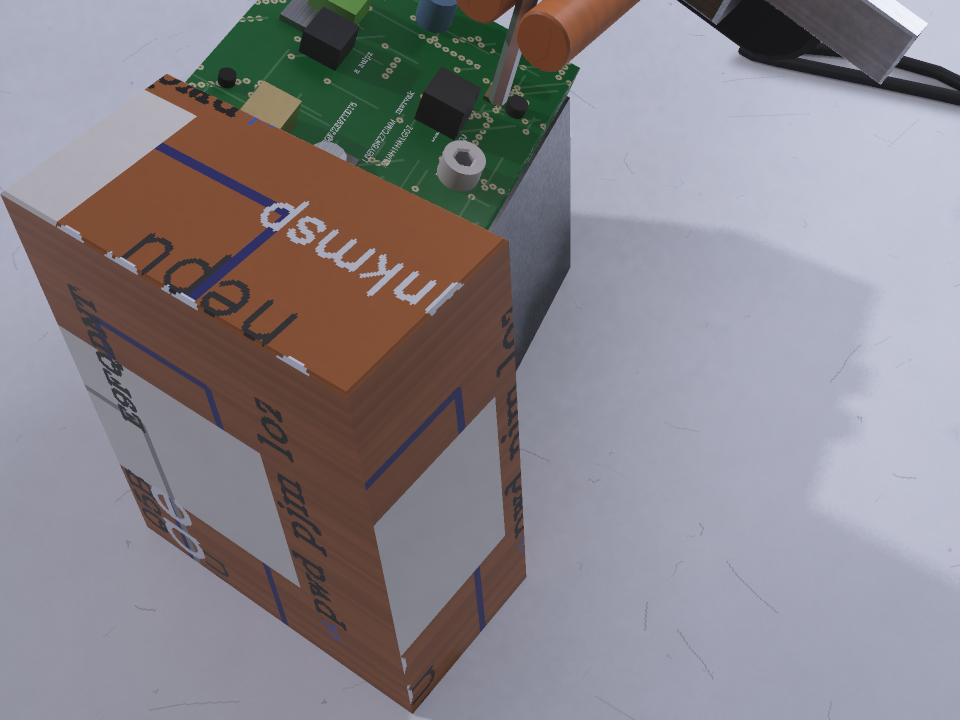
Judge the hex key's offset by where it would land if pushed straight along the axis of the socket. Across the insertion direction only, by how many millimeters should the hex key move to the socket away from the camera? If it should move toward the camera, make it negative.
-2.0 mm

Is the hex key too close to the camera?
No.

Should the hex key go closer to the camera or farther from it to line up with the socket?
Closer

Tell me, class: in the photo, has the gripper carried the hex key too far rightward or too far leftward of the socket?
It has carried it too far rightward.

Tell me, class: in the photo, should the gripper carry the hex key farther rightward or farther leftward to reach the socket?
It should carry it farther leftward.

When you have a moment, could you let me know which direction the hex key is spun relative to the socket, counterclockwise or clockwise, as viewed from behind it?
Clockwise

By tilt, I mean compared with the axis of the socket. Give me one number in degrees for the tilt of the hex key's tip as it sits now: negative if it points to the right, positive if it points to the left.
-5°
